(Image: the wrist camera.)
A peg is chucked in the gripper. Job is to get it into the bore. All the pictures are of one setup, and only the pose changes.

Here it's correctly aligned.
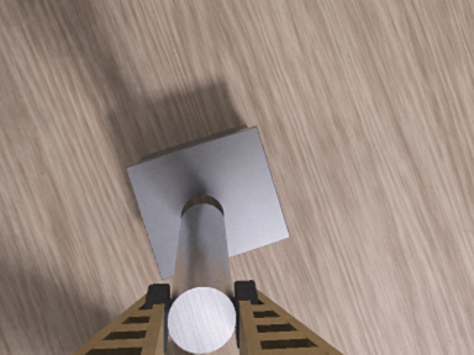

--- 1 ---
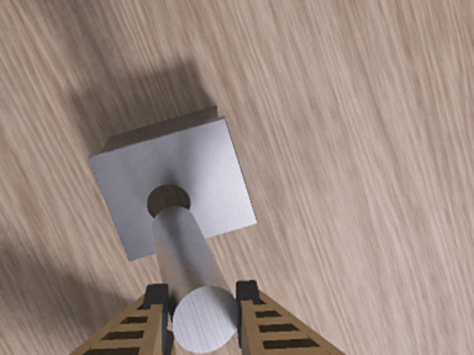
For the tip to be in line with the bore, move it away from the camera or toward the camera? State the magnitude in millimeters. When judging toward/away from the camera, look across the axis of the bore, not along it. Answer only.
Toward, 4 mm
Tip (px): x=173, y=228
